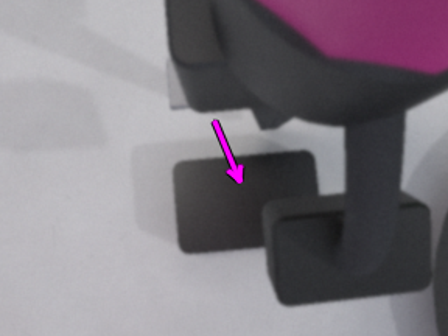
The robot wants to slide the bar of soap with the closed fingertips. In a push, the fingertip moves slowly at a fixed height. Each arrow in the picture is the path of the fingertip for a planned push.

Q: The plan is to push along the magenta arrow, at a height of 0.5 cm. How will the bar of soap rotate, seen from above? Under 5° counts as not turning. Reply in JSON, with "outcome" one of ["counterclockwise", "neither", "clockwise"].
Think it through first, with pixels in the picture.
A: The push goes from (215, 122) to (239, 180).
In the picture, it goes mostly down.
The center of mass is at (246, 201).
The push's line passes through the center of mass.
Pushing down, through the center of mass, slides it with almost no turn.
Answer: {"outcome": "neither"}
